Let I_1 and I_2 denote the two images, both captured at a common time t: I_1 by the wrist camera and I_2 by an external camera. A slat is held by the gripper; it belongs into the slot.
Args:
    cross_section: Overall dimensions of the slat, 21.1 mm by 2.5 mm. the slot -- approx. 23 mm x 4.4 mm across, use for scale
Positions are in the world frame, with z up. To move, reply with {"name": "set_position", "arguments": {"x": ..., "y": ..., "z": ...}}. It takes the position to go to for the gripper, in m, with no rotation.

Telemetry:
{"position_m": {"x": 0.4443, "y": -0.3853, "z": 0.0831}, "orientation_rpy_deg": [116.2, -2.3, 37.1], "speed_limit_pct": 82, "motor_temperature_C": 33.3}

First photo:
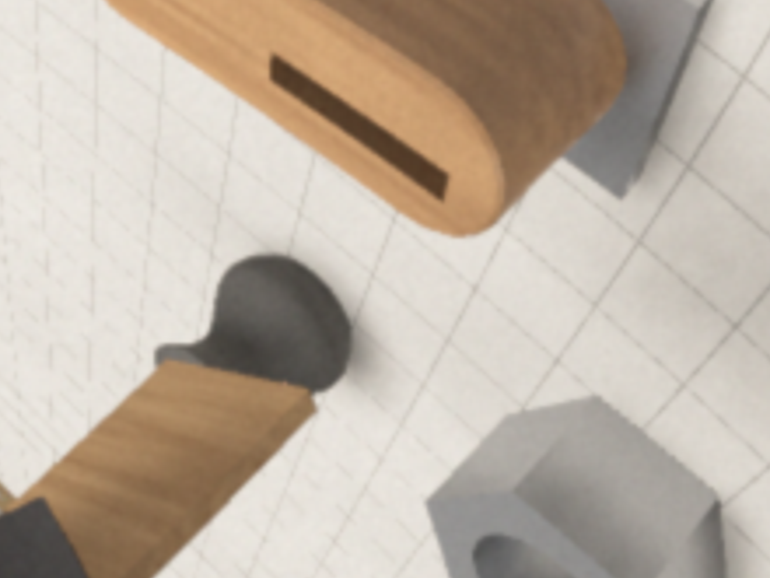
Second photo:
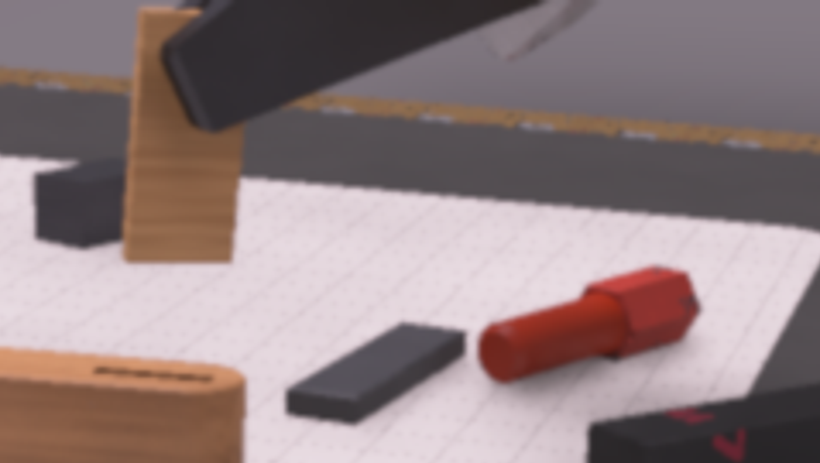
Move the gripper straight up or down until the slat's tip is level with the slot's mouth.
{"name": "set_position", "arguments": {"x": 0.4443, "y": -0.3853, "z": 0.0586}}

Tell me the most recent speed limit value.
82%
